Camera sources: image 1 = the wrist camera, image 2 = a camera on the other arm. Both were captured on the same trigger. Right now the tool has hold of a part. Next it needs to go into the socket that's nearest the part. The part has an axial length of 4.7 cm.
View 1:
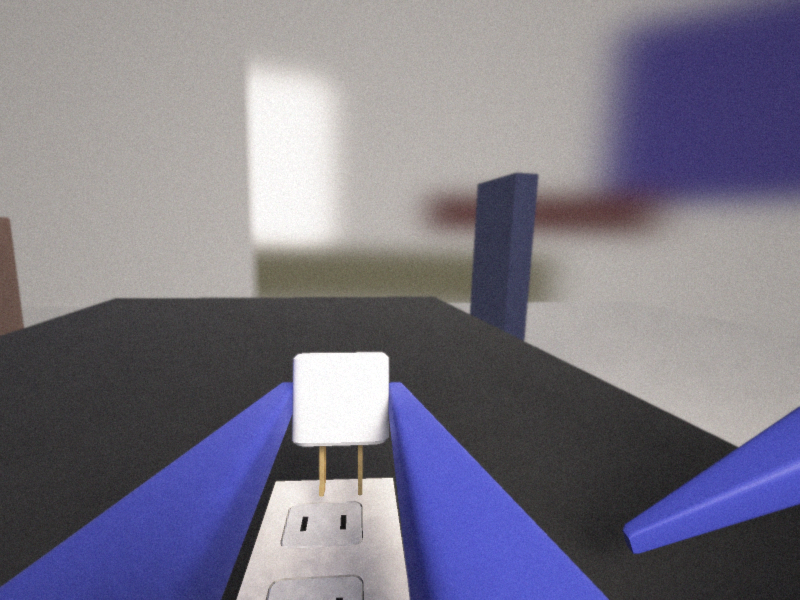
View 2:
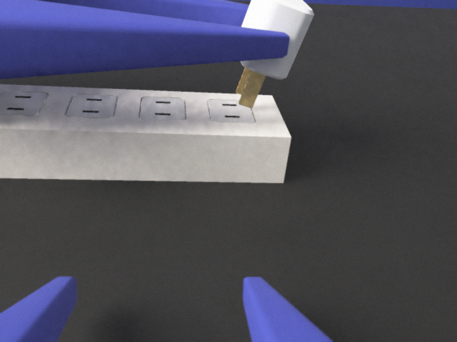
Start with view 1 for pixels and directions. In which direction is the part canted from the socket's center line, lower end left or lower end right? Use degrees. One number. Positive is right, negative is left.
-0.3

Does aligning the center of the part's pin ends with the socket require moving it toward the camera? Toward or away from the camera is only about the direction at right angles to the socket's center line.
yes

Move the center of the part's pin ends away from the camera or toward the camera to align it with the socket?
toward

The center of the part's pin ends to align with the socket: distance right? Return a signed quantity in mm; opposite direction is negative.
-5.7

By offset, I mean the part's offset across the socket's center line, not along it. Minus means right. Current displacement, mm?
-5.7 mm

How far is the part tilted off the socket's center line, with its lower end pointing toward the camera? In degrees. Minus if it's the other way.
15.3

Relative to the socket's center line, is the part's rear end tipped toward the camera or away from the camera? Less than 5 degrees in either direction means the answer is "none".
away
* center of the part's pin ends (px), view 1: (341, 492)
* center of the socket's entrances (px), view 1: (323, 522)
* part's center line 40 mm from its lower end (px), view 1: (342, 373)
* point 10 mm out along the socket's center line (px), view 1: (323, 495)
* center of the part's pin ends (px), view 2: (243, 100)
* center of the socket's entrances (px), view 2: (230, 110)
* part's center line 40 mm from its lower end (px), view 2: (279, 12)
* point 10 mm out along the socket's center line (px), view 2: (232, 90)
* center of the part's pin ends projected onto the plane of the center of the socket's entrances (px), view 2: (241, 116)
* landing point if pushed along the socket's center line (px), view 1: (341, 512)

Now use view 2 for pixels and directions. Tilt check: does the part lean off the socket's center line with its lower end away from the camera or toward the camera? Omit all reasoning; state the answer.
toward
